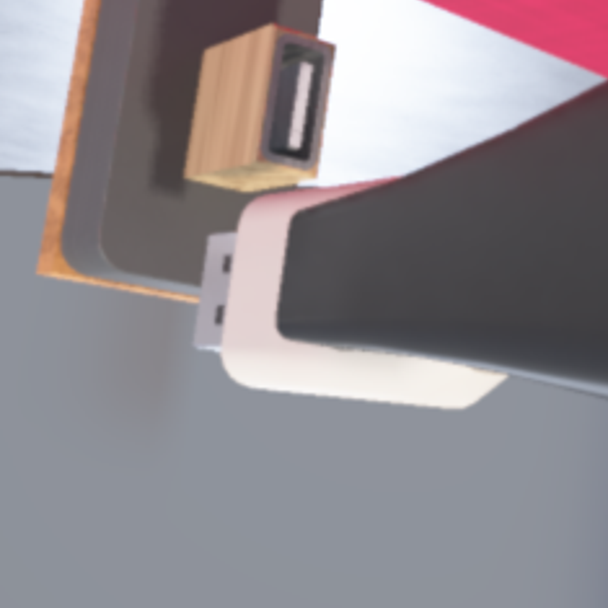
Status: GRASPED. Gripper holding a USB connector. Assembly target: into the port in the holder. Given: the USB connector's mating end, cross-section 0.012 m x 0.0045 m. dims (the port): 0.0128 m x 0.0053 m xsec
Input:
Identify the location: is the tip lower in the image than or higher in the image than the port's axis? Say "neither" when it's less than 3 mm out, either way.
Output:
Lower

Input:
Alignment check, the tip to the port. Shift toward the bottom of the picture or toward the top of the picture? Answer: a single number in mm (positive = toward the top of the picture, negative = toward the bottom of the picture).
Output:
+19.1

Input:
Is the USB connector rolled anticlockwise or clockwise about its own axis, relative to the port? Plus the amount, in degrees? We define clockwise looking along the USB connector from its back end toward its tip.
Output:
1° anticlockwise

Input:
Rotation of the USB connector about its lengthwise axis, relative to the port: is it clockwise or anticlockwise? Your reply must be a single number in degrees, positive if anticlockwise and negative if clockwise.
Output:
+1

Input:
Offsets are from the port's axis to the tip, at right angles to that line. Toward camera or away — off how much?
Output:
14.2 mm toward the camera.
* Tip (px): x=219, y=293
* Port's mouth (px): x=296, y=102
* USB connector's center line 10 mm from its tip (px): x=262, y=292
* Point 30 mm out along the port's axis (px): x=443, y=61
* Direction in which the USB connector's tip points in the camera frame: [-0.54, 0.03, 0.84]
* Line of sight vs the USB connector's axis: 25°
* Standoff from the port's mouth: 2.3 mm
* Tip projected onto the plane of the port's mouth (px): x=210, y=293
